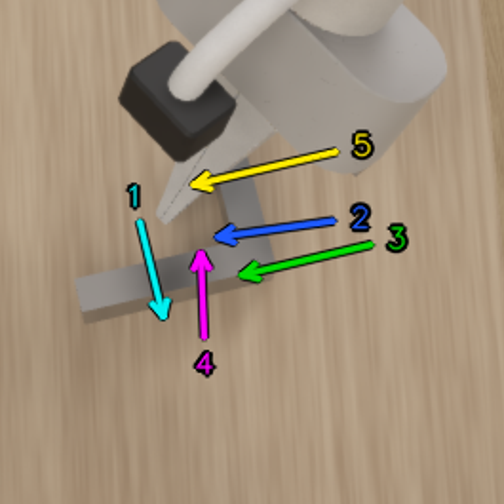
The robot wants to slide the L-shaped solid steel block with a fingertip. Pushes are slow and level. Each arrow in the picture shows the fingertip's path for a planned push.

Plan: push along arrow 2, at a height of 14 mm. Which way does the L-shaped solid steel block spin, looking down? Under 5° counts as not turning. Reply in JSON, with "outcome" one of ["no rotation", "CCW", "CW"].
{"outcome": "no rotation"}
